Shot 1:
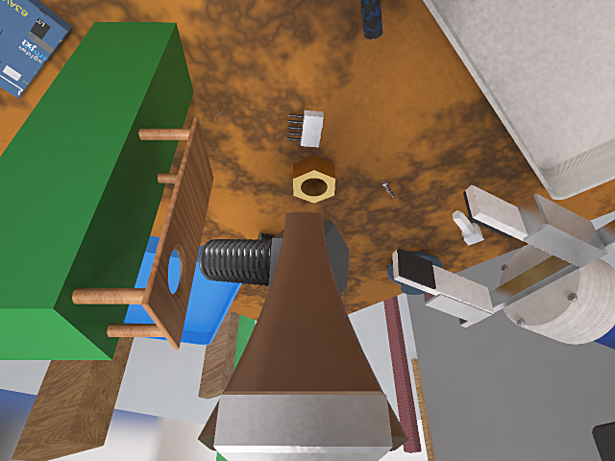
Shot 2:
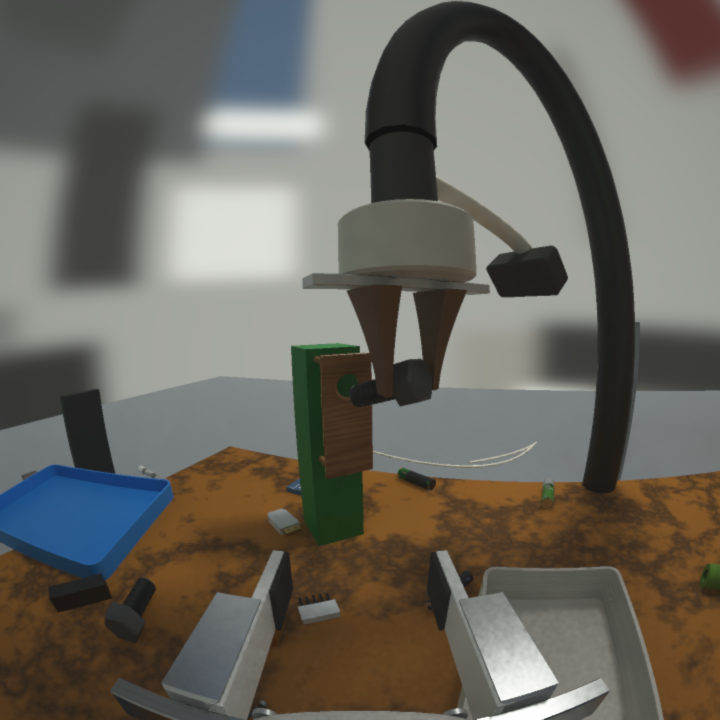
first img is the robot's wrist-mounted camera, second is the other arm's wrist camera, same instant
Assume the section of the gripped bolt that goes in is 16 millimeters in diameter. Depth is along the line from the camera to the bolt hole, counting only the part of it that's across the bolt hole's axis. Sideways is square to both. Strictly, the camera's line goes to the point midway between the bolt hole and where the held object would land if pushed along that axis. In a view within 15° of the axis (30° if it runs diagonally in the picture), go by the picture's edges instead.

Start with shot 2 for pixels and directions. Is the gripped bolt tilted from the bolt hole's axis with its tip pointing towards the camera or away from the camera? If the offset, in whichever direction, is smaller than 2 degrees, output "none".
Towards
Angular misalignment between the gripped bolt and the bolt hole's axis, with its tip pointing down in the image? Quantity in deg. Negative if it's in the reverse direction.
28.4
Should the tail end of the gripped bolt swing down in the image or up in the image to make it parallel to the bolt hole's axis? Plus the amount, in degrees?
Down, 28.4 degrees
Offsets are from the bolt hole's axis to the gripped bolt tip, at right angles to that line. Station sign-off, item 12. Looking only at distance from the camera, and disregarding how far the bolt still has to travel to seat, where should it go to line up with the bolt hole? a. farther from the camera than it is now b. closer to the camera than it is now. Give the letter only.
b
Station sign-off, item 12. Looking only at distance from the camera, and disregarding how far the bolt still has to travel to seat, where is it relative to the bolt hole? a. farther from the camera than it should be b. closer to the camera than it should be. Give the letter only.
a
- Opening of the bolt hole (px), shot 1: (177, 271)
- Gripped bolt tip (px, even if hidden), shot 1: (213, 259)
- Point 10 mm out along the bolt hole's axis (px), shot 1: (204, 271)
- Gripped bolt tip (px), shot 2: (356, 396)
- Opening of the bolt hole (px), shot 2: (348, 385)
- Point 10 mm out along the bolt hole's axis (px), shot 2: (354, 388)
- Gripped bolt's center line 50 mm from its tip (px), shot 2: (420, 379)
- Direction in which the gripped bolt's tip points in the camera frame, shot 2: [-0.74, 0.26, 0.62]
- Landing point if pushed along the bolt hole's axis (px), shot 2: (349, 392)
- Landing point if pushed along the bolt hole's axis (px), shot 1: (180, 259)
